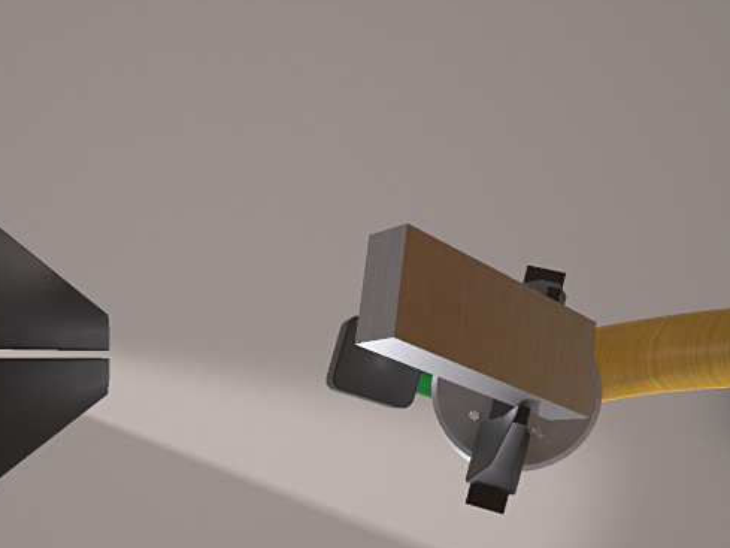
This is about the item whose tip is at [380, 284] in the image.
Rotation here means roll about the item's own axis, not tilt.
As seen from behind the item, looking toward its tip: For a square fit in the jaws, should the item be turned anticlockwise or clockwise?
Anticlockwise

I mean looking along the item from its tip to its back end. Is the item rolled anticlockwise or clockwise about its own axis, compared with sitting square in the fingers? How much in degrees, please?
11° anticlockwise

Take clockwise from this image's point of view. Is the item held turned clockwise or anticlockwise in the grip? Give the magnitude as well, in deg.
11° anticlockwise
